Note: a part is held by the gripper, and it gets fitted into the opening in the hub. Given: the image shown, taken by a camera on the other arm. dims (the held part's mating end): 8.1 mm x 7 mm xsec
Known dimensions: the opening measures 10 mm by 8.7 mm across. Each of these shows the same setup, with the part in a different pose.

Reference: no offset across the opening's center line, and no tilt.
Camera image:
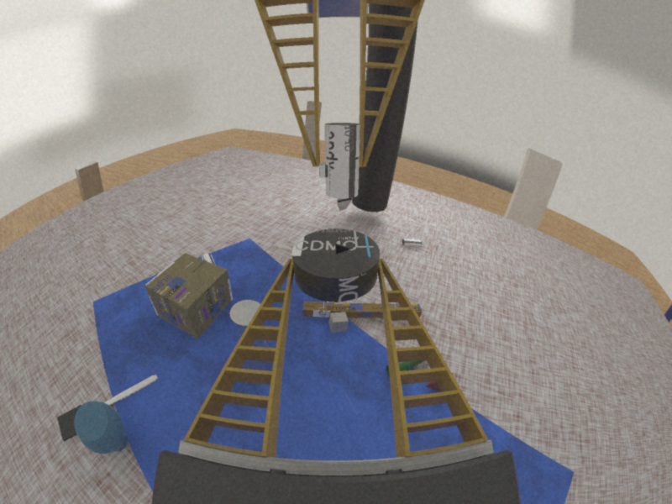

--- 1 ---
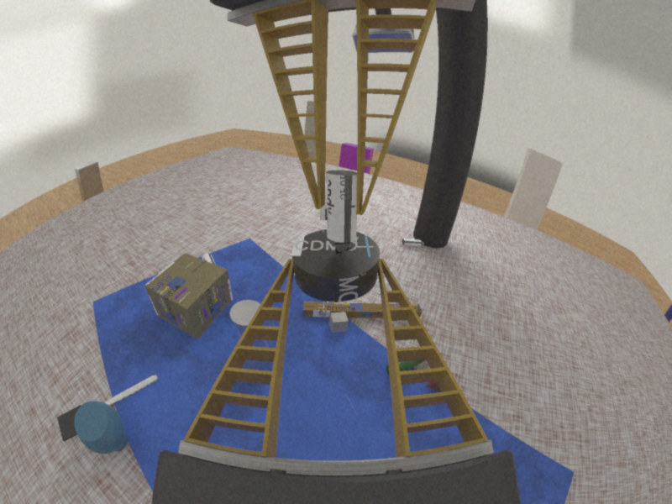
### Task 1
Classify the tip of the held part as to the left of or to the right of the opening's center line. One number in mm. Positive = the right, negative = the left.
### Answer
0.0

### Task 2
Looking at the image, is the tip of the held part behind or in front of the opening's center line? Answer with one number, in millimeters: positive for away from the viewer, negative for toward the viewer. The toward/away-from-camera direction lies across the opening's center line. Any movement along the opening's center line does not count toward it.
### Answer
-2.7

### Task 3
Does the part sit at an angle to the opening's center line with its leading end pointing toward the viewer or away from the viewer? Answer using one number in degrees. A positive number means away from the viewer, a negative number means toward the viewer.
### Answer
-4

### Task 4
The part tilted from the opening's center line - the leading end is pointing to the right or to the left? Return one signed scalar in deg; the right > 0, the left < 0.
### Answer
0

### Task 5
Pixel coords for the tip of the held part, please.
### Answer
(341, 250)

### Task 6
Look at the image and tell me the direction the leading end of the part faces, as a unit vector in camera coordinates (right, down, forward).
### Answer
[0.00, 0.87, 0.50]

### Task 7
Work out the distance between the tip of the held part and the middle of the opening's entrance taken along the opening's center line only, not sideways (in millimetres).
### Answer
0.3

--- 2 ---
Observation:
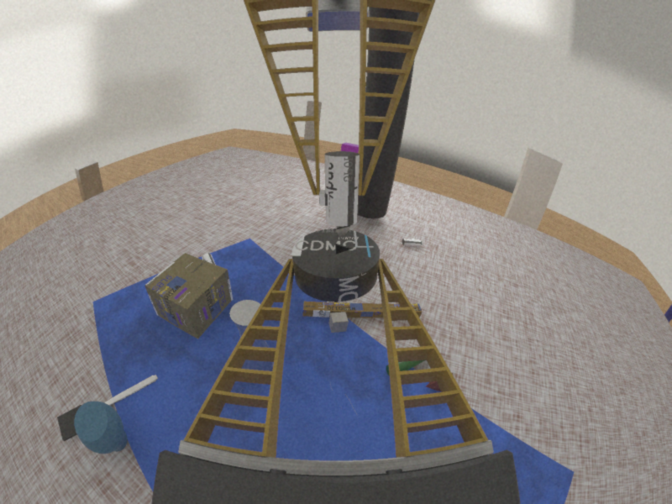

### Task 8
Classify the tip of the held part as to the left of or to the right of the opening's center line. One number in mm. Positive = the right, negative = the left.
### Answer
-0.1

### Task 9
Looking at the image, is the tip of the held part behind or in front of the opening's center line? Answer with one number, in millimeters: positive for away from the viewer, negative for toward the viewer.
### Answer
-2.2

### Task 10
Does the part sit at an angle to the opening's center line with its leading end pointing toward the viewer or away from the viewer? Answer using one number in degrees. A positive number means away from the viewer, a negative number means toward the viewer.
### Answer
0

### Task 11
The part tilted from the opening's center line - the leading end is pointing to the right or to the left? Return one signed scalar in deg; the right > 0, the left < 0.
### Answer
0

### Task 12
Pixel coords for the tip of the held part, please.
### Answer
(341, 234)

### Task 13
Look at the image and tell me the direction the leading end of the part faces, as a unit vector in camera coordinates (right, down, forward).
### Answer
[0.00, 0.83, 0.56]

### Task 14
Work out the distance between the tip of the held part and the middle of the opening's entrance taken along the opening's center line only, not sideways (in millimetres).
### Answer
10.0

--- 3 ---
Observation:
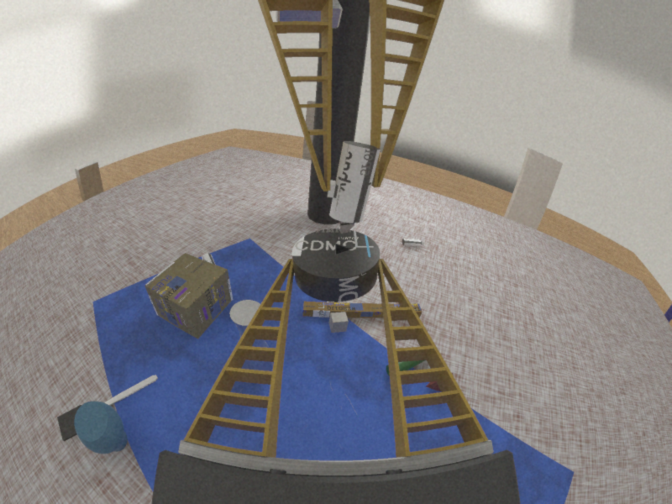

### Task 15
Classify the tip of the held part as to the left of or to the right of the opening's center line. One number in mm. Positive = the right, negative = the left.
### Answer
0.7

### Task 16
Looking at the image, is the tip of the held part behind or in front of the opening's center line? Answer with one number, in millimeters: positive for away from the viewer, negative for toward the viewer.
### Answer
-10.5

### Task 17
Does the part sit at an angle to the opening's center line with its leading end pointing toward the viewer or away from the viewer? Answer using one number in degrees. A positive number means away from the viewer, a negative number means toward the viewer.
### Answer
-1

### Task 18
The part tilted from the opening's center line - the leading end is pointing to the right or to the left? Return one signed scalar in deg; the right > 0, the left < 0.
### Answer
-10

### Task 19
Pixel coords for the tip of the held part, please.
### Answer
(342, 232)

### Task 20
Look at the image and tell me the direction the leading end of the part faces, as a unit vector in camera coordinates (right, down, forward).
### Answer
[-0.18, 0.82, 0.54]

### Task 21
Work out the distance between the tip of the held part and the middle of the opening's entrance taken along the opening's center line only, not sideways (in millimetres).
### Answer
16.5

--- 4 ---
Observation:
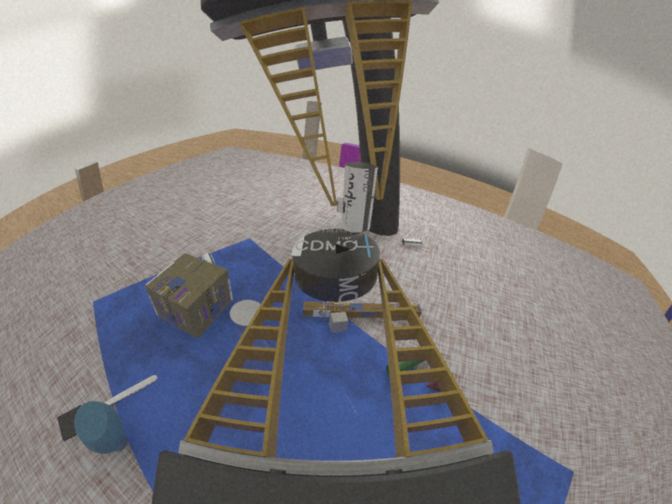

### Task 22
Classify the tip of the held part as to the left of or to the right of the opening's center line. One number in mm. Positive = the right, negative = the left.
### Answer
7.0

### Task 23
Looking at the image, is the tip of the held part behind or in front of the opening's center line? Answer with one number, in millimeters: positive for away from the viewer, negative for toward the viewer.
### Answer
4.7

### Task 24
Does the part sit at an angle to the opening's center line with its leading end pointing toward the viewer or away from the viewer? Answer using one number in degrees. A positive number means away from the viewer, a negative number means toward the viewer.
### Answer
0

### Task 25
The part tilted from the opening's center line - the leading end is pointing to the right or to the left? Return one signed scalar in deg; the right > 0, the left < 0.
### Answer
-3

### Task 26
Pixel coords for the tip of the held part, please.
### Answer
(354, 239)

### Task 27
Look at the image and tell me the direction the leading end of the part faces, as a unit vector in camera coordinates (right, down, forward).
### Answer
[-0.05, 0.82, 0.57]

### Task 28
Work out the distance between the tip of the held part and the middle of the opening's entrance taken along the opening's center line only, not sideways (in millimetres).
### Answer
2.9

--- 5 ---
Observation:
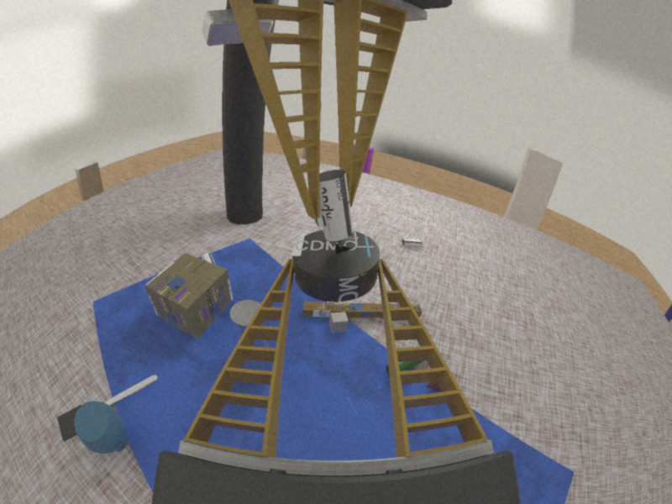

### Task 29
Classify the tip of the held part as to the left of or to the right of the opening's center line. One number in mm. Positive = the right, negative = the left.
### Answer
-0.1

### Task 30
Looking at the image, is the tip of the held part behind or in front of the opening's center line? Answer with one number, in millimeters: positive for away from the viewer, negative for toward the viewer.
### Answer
2.4

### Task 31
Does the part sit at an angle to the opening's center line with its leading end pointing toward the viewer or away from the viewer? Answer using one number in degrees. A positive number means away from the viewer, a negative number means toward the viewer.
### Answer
7

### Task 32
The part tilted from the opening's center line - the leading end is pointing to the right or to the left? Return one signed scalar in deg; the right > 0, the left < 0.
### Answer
8

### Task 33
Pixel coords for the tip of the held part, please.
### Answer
(341, 245)

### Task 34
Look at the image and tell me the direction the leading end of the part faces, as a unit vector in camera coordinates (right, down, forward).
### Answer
[0.14, 0.75, 0.65]

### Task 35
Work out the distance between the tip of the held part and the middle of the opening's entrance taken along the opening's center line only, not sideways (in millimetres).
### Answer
0.4
